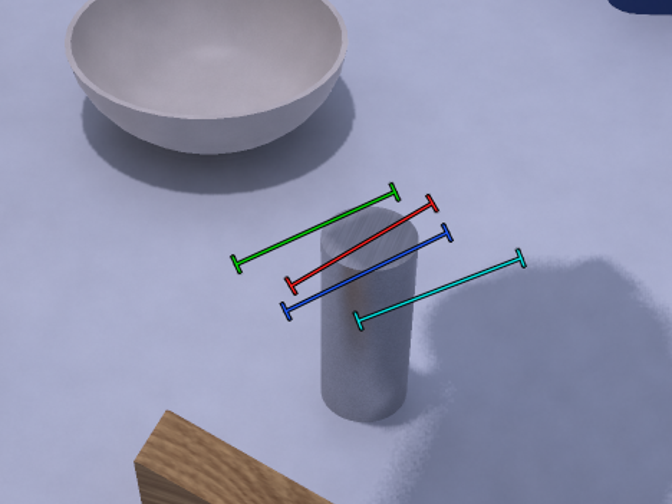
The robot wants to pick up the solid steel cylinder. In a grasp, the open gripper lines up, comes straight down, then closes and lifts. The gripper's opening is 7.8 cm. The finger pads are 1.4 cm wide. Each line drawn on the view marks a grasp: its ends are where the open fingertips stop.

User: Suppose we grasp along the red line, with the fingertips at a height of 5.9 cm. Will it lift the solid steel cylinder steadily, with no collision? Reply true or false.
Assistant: false
